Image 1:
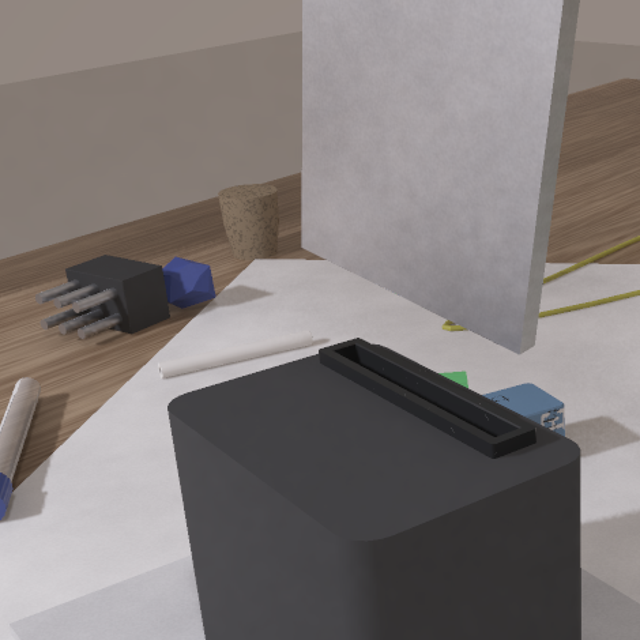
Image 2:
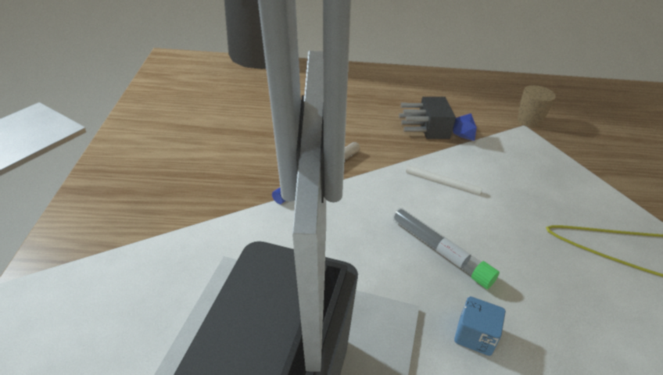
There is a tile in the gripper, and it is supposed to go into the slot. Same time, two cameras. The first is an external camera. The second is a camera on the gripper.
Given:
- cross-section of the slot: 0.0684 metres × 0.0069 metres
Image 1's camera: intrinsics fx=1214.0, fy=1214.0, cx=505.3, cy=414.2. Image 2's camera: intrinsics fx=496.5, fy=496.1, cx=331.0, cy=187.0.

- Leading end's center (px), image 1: [412, 295]
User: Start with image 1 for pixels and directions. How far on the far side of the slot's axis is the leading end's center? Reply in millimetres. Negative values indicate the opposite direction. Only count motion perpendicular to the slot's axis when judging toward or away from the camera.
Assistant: 0.0
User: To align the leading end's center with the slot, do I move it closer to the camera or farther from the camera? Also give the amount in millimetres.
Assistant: 0.0 mm
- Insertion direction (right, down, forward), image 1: [0.03, 0.90, 0.42]
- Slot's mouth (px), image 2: [315, 322]
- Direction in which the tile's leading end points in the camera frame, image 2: [-0.01, 0.62, 0.79]
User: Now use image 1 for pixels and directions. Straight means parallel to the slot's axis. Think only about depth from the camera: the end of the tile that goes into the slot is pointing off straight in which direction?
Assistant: Away from the camera
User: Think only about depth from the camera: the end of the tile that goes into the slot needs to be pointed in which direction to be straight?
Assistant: Toward the camera
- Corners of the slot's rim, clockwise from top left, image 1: [332, 349], [355, 343], [519, 427], [495, 436]
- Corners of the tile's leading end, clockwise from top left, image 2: [314, 223], [326, 224], [320, 371], [306, 371]
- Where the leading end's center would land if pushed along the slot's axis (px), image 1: [418, 385]
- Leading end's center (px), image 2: [317, 290]
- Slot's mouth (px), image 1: [418, 385]
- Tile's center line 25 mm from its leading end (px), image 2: [316, 260]
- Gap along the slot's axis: 23.0 mm
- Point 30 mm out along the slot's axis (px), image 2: [318, 279]
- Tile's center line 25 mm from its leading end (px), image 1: [418, 195]
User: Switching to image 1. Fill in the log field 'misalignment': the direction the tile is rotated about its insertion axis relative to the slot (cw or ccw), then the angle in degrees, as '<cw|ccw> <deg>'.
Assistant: ccw 14
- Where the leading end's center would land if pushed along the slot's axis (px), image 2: [315, 322]
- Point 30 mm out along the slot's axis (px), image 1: [410, 266]
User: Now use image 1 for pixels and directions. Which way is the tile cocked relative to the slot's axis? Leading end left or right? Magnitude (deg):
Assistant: 6° left
